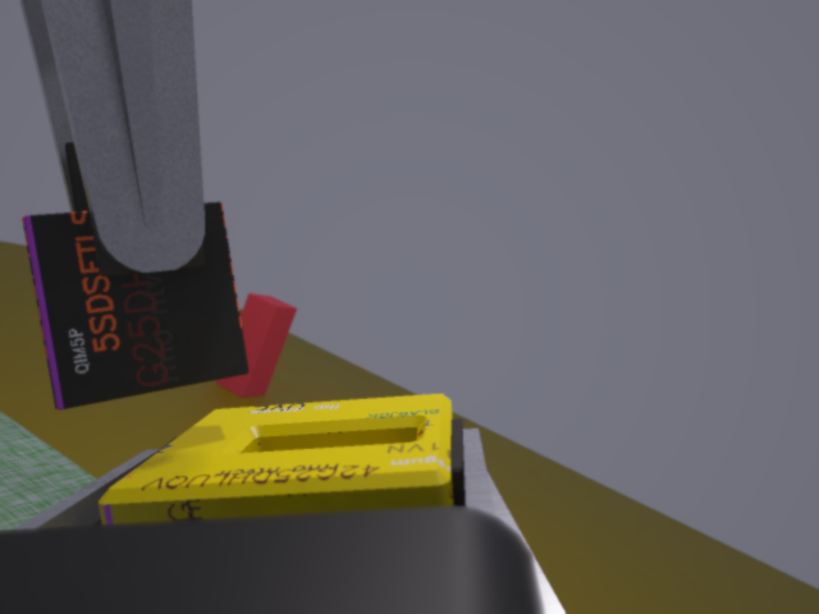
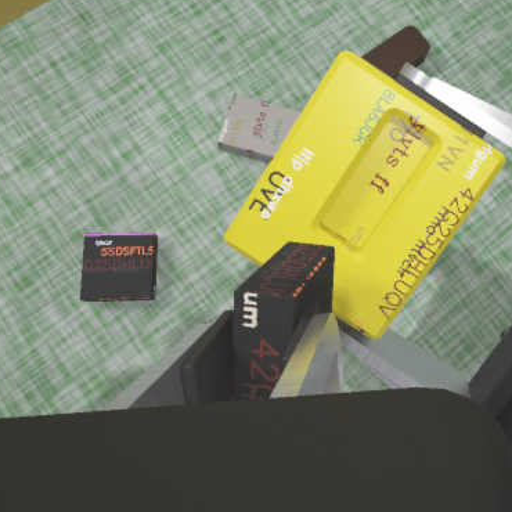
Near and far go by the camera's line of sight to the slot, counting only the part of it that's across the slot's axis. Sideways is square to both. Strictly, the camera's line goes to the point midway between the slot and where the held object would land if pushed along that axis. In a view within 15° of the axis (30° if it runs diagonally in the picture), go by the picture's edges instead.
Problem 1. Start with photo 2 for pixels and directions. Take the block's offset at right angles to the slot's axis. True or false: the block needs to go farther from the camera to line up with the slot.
False

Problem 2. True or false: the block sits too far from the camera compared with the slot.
True

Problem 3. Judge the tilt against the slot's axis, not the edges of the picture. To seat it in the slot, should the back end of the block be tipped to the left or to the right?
right

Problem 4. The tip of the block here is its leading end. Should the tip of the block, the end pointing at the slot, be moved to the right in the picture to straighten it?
No

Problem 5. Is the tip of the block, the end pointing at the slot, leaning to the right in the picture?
Yes

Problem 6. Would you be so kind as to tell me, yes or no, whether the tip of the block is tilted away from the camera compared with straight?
No

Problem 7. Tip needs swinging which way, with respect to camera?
Away from the camera.

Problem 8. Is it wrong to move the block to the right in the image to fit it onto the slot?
No

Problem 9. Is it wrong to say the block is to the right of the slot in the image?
Yes

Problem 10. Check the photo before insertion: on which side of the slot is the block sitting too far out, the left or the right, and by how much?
The left, 4 mm

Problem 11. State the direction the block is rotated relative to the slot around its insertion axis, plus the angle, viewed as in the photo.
counterclockwise, 30°

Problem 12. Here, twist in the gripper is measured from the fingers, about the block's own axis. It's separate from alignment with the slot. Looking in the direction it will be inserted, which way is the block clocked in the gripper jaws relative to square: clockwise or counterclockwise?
Clockwise
